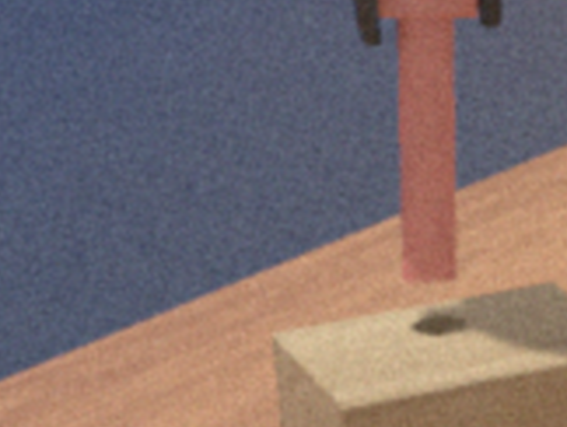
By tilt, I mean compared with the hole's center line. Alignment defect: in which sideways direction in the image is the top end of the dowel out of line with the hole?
Right
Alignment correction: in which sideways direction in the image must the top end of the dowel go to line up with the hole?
Left
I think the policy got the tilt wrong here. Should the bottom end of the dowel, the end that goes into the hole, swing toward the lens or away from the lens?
away
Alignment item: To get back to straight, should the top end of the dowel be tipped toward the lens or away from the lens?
The top end should be tipped 15° toward the lens.
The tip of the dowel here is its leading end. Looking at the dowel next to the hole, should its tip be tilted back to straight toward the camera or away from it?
Its tip should be tilted back away from the camera.
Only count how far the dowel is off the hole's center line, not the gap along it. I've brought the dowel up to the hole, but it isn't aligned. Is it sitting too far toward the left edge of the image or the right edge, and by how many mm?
The left edge, 1.3 mm
